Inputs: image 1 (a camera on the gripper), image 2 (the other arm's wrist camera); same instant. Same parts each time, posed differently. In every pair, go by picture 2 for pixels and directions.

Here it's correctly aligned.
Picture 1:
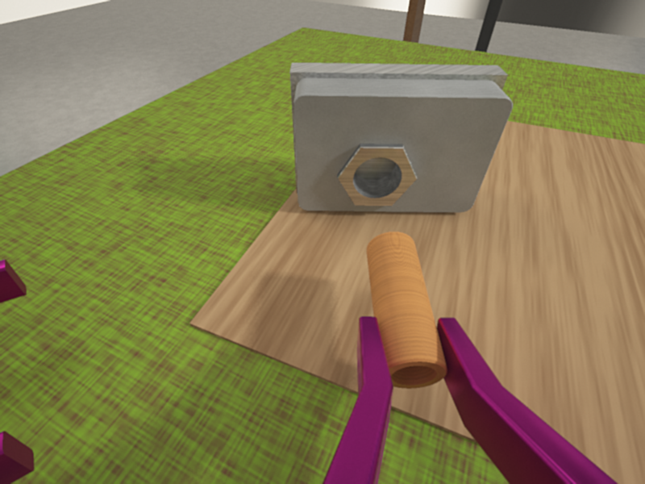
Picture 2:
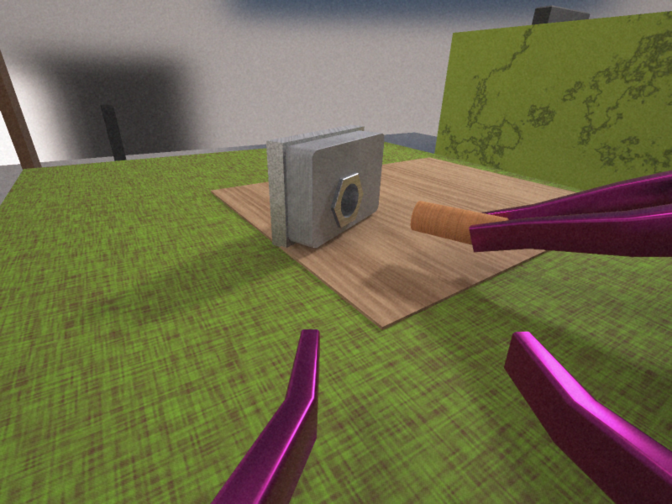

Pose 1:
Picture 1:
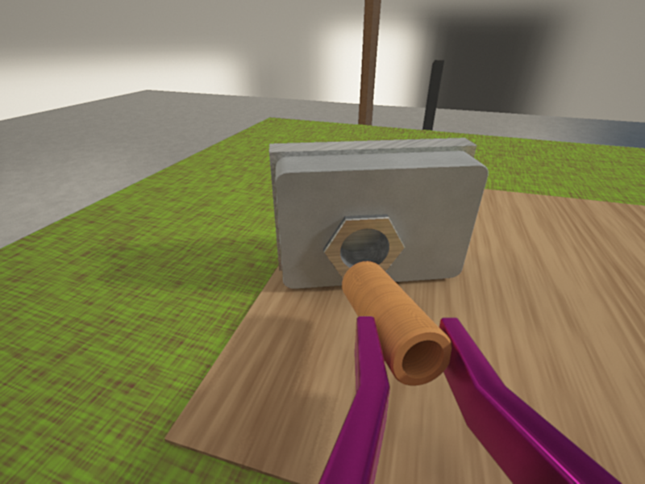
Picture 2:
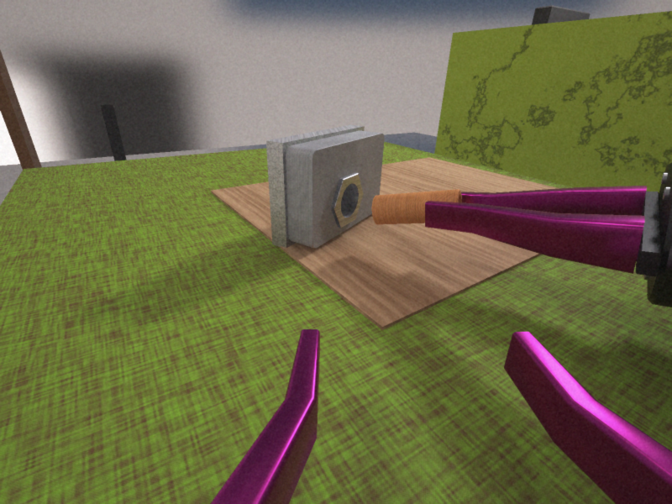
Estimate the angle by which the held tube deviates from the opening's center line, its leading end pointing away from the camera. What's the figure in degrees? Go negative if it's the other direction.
-2
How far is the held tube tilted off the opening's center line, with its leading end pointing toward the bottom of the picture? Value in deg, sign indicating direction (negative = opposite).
+15
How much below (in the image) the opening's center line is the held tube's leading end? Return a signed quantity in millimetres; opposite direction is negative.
+2.1

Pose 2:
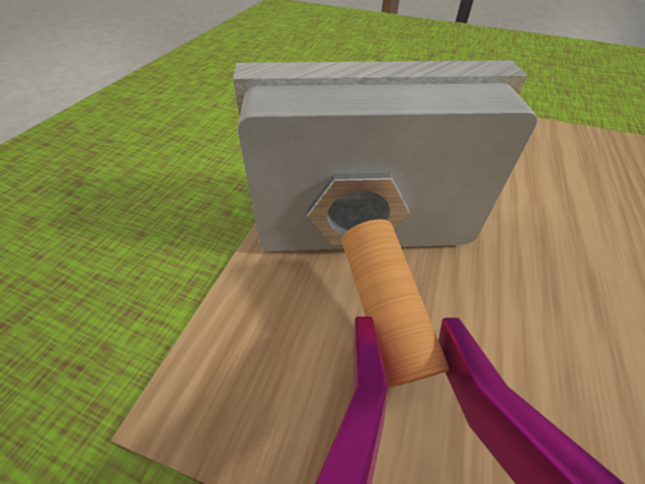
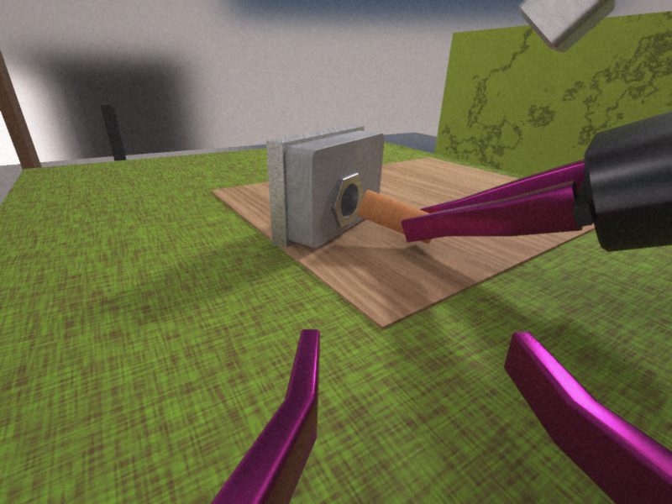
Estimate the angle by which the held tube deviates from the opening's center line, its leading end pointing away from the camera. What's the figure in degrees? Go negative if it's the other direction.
-17
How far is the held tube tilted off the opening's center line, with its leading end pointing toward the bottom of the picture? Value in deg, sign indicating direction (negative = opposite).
-9
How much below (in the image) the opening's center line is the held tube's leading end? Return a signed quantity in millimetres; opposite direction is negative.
-0.7

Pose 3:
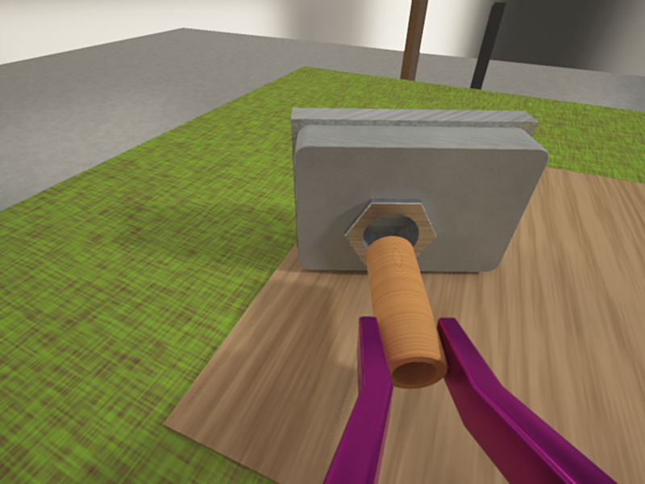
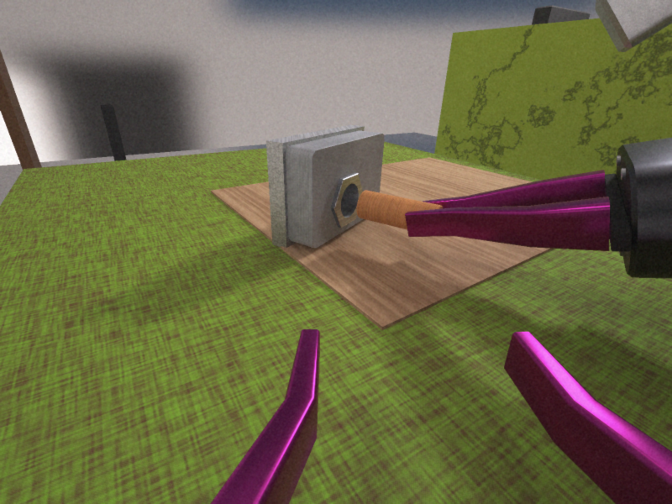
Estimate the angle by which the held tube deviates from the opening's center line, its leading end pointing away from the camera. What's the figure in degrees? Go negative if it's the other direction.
0
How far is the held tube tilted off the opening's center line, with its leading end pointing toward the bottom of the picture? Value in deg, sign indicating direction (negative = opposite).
0
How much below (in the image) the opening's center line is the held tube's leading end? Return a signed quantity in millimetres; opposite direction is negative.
+0.4
